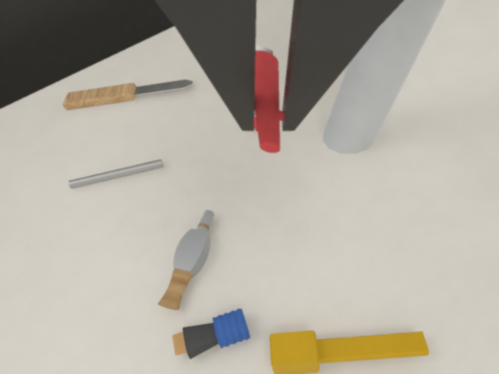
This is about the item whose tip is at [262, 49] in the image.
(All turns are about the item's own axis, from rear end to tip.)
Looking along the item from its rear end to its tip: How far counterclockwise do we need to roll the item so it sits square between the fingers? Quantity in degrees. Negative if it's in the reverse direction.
21.3
